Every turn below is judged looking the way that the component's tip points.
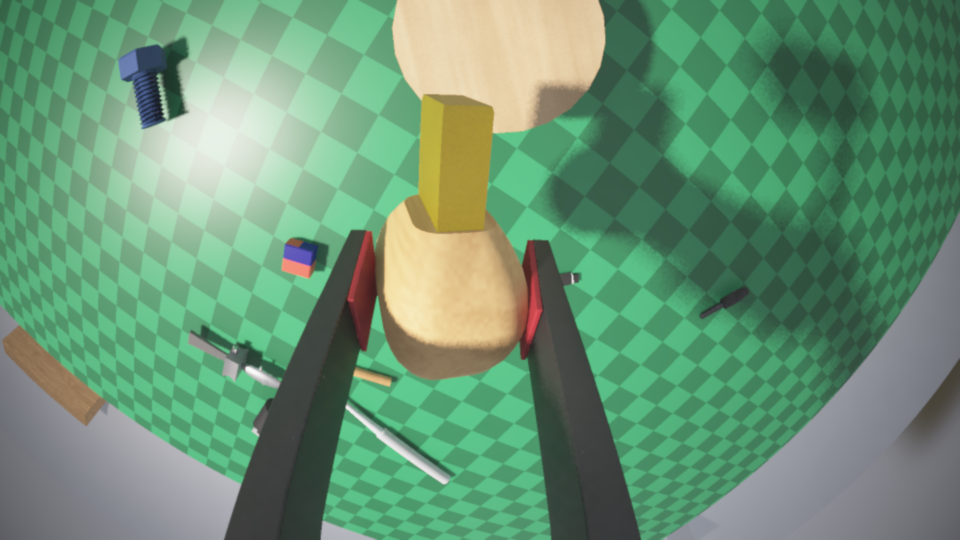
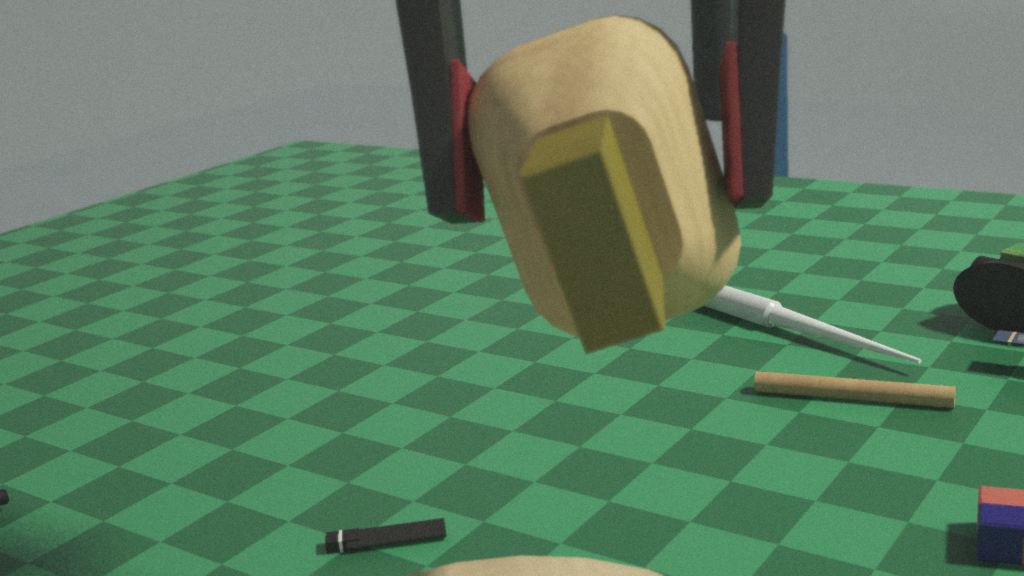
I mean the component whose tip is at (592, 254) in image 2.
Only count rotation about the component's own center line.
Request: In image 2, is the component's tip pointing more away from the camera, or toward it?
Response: toward

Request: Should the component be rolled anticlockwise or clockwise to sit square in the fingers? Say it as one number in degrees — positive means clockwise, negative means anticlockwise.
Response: -15.6
